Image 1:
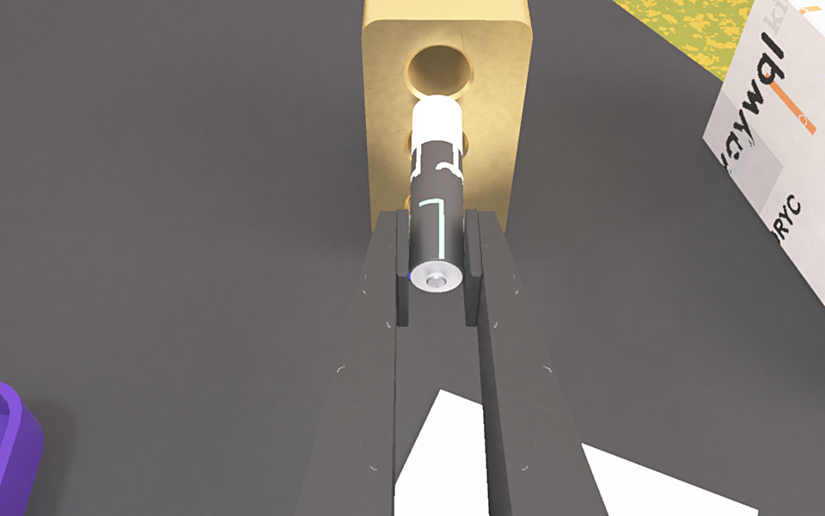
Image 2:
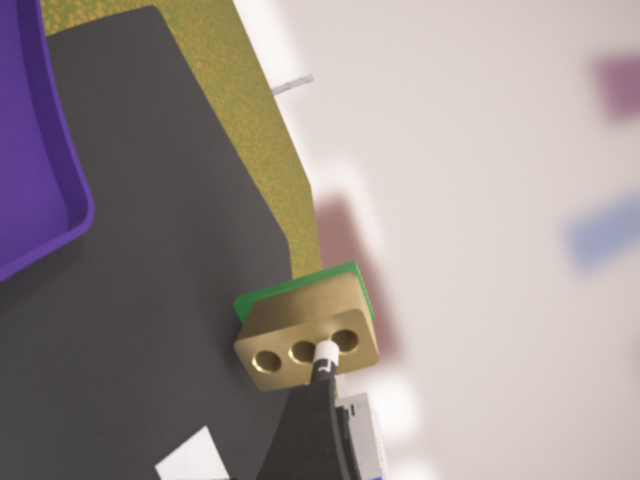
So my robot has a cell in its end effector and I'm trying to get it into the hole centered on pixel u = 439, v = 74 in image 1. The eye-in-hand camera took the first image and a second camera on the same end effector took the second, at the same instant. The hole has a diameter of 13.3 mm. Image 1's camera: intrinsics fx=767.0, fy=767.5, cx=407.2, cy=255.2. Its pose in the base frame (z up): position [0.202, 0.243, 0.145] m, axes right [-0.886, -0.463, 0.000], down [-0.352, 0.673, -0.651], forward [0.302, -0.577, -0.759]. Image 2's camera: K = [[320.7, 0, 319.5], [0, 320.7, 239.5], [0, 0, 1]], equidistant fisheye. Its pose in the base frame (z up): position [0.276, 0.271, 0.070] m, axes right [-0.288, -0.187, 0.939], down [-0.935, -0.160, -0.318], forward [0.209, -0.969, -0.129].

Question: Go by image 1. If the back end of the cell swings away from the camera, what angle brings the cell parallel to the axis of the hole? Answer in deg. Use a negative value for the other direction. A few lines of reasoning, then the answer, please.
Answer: Tip at (437, 112)
30 mm back along its center line: (436, 218)
If it were straight, that would be at (439, 212)
The difference has a component of 5.9 px further from the camera
At about 3.59 px/mm, that's 5.9 / 3.59 = 1.6 mm
Its back end leans asin(1.6 / 30) = 3° that way, so its tip points nearer to the camera
Final answer: -3
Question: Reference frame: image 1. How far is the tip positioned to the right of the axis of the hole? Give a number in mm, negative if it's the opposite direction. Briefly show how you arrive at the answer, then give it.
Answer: Tip at (437, 112), hole at (439, 74)
Gap along the axis ≈ 2.2 mm
Pushed straight in, it lands at (437, 106)
Its miss has a component of 2.9 px to the left
Scale that way ≈ 4.66 px/mm
Offset = 2.9 / 4.66 = 0.6 mm
Final answer: -0.6
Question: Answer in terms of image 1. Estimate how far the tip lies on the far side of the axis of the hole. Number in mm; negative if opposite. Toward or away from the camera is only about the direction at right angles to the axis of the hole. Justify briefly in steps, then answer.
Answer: Image 1: tip at (437, 112), hole at (439, 74)
Image 2: tip at (327, 349), hole at (344, 342)
Let g be the gap along the axis, d the offset away from image 1's camera, and s the offset to the right in image 1
s ≈ -0.6 mm
In image 1 it looks 8.0 mm out along the axis: 0.59 g + 0.81 d = 8.0
In image 2 it looks -8.1 mm across the axis (right is positive): -0.95 d + 0.31 s = -8.1
Solving: g = 2.1 mm, d = 8.3 mm
Final answer: 8.3
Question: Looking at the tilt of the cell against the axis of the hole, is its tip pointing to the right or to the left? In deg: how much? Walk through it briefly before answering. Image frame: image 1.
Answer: Tip at (437, 112)
30 mm back along its center line: (436, 218)
If it were straight, that would be at (439, 212)
The difference has a component of 3.0 px to the left
At about 5.2 px/mm, that's 3.0 / 5.2 = 0.6 mm
Its back end leans asin(0.6 / 30) = 1° that way, so its tip points to the right
Final answer: right, 1°
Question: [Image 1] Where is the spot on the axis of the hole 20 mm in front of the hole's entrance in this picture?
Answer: (440, 137)
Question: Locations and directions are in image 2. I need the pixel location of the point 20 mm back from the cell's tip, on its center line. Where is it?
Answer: (323, 377)
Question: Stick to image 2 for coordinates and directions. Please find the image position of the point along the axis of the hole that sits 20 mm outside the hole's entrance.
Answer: (345, 369)
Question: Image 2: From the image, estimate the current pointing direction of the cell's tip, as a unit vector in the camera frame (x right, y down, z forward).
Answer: [0.09, -0.29, 0.95]
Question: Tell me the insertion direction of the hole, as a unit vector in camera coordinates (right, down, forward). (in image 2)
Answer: [0.04, -0.28, 0.96]
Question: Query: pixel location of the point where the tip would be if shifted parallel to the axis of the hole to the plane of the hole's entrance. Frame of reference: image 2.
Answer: (327, 346)
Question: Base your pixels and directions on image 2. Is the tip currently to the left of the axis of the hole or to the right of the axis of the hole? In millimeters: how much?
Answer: left, 8.0 mm
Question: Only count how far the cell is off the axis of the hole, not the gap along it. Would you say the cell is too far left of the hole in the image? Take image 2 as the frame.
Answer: Yes
